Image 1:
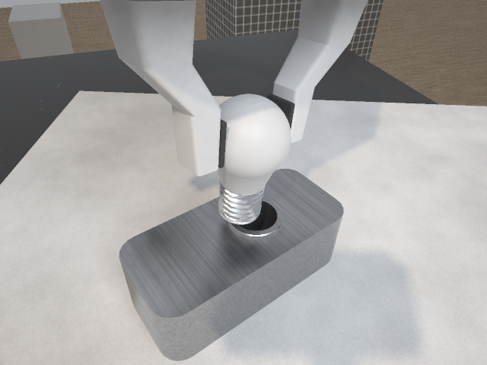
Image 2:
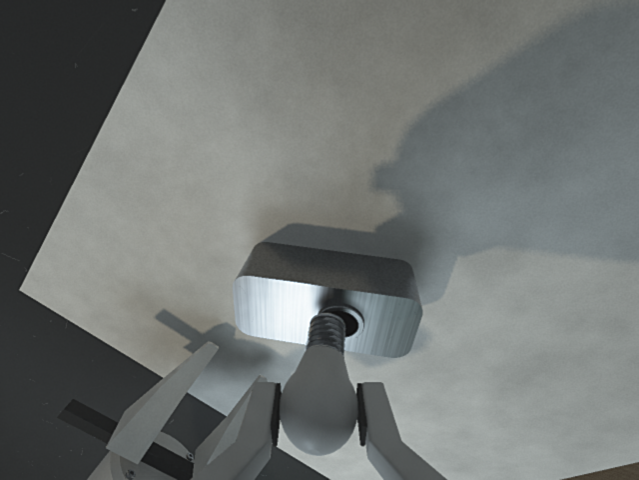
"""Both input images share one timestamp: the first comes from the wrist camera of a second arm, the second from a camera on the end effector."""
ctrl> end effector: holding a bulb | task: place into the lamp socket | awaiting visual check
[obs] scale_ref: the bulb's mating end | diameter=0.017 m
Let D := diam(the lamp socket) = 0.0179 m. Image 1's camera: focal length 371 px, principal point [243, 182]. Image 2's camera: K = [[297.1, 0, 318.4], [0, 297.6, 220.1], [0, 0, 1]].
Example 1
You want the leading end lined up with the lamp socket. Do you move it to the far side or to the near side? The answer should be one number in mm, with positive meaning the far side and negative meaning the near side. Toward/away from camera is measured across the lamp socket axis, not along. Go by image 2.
+3.3

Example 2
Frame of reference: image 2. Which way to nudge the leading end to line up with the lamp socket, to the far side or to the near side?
Far side

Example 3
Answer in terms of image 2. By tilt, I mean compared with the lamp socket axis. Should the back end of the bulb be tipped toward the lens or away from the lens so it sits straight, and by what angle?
Toward the lens, 5°
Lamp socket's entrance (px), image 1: [255, 214]
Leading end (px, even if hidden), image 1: [239, 209]
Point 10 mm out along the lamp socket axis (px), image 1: [256, 196]
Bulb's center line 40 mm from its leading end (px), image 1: [249, 125]
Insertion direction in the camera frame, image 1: [-0.02, 0.77, 0.64]
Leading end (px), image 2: [327, 324]
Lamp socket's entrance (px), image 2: [339, 324]
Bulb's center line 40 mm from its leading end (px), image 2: [317, 420]
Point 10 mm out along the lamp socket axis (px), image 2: [338, 342]
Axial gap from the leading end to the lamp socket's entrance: 3.6 mm
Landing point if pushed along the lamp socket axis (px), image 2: [328, 318]
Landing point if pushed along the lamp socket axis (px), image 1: [239, 216]

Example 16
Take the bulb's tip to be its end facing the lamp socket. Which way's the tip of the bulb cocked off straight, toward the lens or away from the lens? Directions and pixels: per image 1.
Away
